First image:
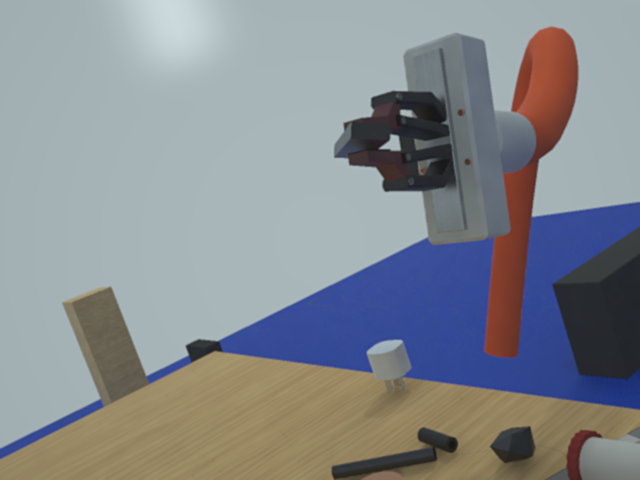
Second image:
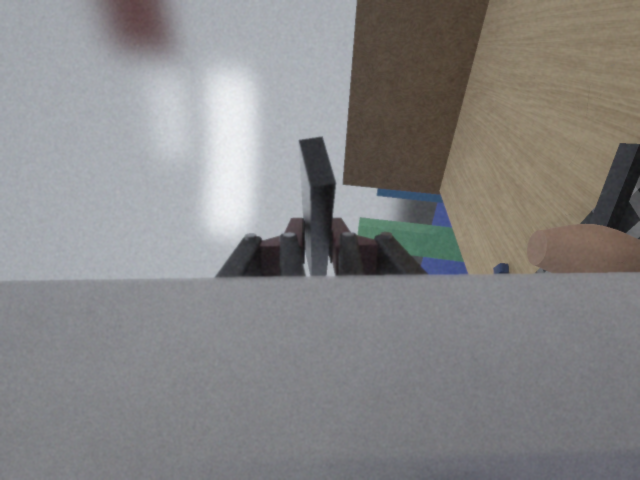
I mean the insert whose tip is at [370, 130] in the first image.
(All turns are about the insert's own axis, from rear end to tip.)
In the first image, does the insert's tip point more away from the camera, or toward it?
toward

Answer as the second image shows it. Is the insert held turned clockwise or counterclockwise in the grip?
counterclockwise
